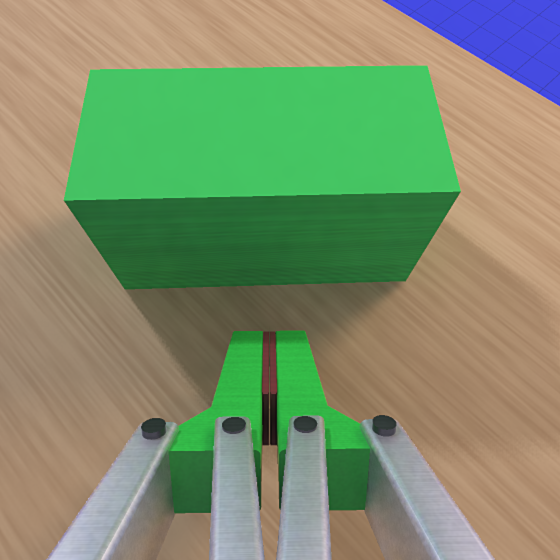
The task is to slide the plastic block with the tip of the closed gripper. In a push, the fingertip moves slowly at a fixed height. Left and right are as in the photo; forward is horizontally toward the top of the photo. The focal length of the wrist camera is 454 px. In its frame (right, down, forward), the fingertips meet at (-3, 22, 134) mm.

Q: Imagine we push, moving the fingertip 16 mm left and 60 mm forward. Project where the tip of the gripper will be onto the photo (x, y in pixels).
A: (225, 188)

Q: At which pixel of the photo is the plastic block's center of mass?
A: (264, 186)

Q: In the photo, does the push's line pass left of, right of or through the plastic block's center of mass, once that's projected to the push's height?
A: Left of it

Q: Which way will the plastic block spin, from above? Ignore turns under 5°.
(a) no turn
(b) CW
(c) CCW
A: b

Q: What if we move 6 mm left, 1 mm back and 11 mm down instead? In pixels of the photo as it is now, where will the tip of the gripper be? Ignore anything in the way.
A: (250, 366)

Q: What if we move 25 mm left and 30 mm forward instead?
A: (193, 262)
